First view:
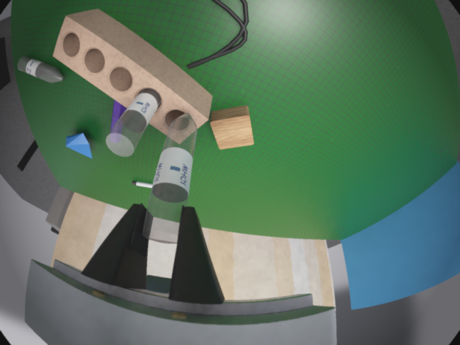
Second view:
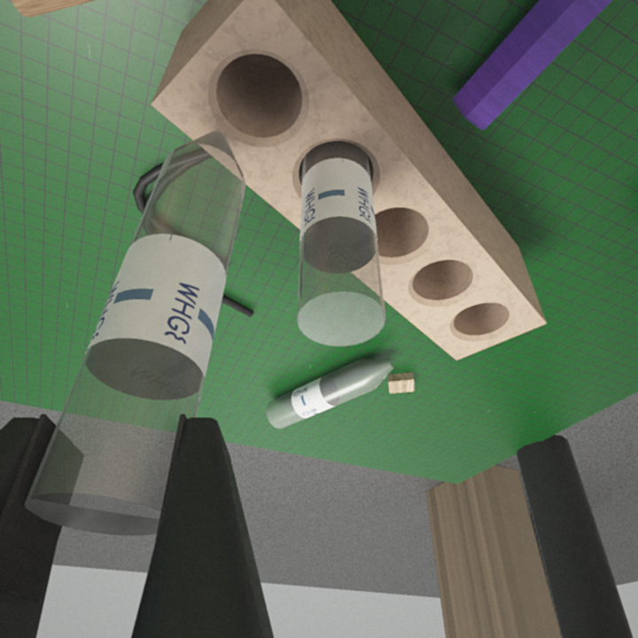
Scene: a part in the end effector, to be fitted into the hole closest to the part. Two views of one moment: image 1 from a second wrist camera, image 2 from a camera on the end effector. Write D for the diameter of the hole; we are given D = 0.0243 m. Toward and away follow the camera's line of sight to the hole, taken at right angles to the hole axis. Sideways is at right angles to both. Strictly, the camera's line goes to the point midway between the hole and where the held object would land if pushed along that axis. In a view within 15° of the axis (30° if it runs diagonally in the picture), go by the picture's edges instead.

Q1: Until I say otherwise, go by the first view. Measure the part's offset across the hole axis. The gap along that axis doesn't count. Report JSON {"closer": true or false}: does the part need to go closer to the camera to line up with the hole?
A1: {"closer": false}
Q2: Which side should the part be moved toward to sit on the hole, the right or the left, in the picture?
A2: left
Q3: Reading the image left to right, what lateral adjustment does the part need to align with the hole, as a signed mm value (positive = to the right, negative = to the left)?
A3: -7.3 mm
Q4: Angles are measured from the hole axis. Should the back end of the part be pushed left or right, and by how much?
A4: Left, 2°
